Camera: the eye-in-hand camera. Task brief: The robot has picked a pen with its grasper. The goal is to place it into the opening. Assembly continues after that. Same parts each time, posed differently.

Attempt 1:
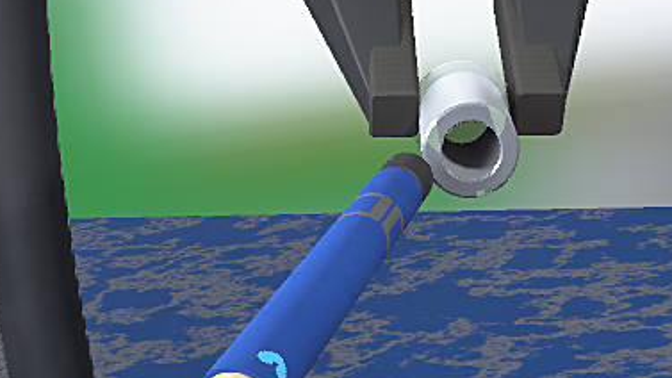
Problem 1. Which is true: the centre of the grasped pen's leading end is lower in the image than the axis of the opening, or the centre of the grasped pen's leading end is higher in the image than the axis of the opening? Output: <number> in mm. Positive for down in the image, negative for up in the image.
3.7

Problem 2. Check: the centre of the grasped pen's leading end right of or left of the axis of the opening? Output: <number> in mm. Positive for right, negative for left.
-9.0

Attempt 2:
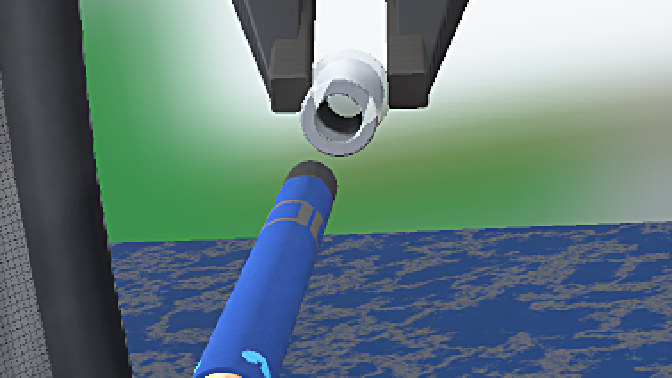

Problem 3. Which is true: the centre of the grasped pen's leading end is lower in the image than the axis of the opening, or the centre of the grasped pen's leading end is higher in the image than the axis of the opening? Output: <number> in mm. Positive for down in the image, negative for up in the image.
0.0

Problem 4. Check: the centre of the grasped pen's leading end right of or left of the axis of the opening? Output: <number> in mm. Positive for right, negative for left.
-0.2

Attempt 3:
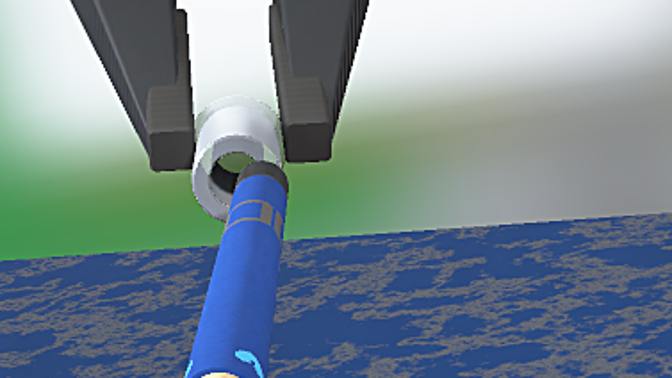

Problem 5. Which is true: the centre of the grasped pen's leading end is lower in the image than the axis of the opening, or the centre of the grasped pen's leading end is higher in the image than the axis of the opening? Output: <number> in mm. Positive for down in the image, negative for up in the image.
-1.6

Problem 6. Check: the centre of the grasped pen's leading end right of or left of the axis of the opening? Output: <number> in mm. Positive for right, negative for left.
3.9
